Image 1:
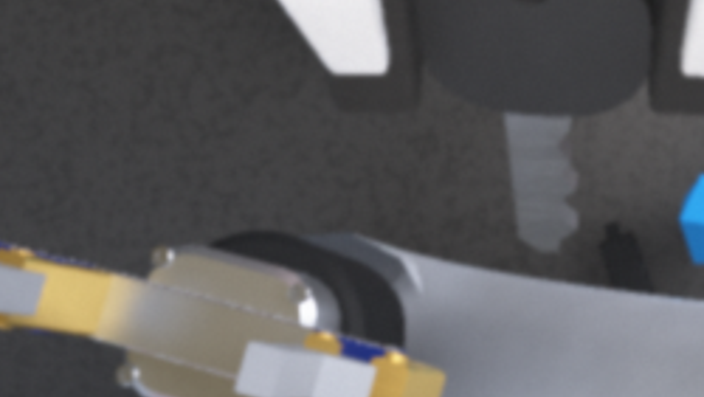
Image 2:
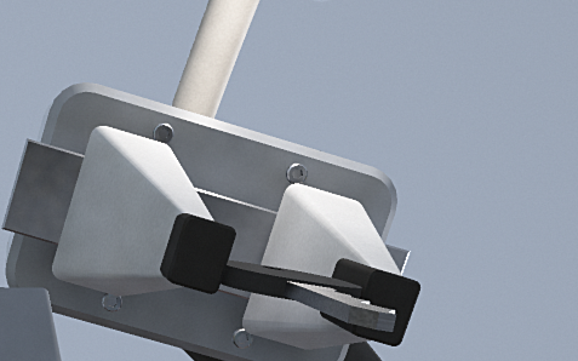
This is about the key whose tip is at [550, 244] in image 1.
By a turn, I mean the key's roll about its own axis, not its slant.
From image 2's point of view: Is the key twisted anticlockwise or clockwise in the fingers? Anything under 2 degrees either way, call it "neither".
anticlockwise
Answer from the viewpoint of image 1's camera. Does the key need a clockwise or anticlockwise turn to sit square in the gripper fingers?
anticlockwise
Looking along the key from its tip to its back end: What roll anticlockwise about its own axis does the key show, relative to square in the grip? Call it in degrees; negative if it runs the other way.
6.8
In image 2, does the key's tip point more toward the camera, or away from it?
toward
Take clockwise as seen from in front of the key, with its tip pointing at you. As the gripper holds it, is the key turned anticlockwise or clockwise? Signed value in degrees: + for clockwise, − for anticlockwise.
-6.8
